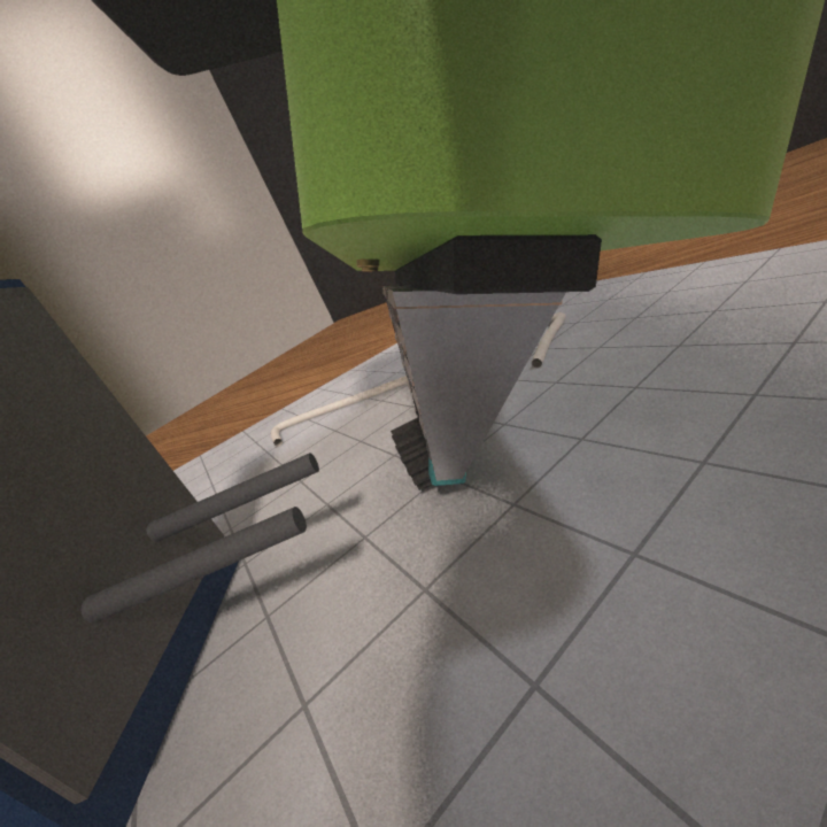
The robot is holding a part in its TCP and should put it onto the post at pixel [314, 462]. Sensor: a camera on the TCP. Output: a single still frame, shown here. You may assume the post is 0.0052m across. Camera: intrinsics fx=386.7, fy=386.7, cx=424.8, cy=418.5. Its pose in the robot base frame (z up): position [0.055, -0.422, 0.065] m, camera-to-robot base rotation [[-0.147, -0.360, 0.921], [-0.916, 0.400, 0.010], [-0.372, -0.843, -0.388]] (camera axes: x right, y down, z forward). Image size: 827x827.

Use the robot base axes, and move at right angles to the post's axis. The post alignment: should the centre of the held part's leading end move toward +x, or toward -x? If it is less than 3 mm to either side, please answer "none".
-x

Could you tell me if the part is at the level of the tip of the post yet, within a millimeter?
No

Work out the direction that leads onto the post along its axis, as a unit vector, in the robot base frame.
[0.00, 1.00, 0.00]
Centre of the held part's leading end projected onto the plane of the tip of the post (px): (351, 484)

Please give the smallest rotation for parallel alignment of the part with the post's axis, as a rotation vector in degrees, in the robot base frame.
[3, 0, 0]

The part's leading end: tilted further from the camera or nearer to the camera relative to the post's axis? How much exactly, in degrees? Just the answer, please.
1.6° further

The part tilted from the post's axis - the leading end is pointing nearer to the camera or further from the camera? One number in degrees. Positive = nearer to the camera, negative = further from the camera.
-1.6

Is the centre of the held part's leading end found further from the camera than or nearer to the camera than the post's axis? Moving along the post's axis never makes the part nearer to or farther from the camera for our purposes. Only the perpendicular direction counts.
Further

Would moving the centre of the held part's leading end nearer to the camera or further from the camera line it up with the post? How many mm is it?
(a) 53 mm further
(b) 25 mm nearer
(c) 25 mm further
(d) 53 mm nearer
b
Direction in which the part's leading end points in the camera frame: [-0.89, 0.45, 0.04]
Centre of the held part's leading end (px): (406, 460)

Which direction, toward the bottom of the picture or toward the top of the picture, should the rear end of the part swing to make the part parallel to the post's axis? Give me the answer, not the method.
Down

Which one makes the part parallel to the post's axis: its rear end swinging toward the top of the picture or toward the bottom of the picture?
Down
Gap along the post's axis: 18 mm
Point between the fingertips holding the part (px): (439, 458)

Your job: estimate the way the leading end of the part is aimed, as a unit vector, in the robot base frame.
[0.00, 1.00, -0.06]
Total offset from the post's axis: 26 mm
